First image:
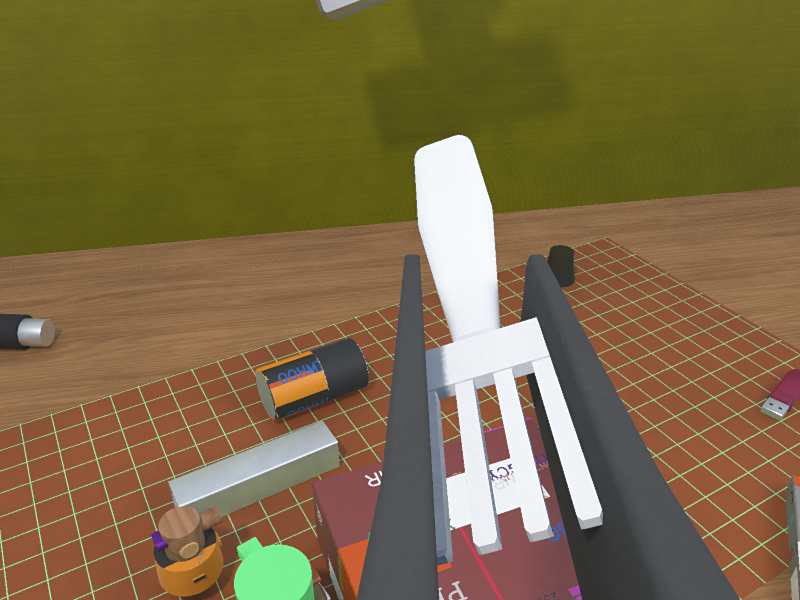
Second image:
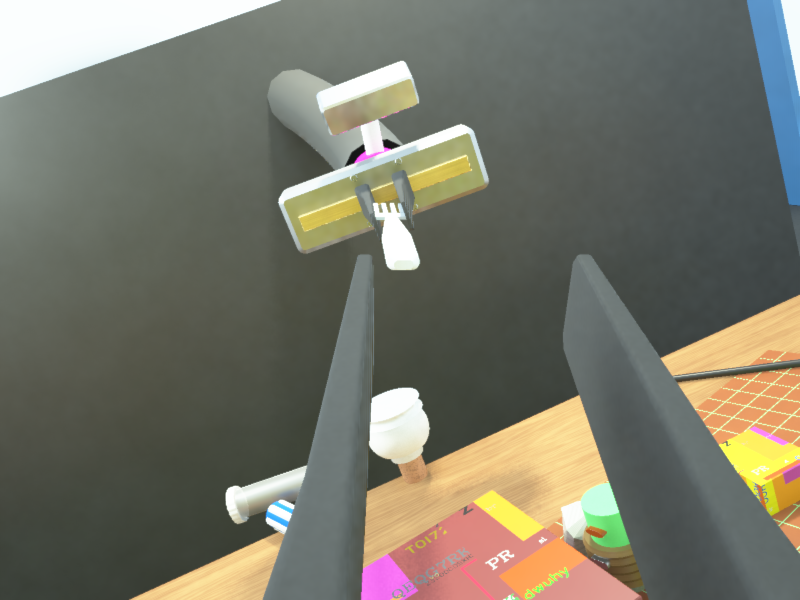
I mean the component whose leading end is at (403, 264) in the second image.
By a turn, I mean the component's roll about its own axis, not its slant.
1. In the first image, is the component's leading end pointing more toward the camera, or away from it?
Away

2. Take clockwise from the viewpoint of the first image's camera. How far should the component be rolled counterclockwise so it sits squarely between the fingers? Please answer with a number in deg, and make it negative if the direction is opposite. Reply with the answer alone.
-20

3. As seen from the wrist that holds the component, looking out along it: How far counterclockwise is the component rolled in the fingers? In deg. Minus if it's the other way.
20

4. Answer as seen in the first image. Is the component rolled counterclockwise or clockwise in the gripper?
Counterclockwise
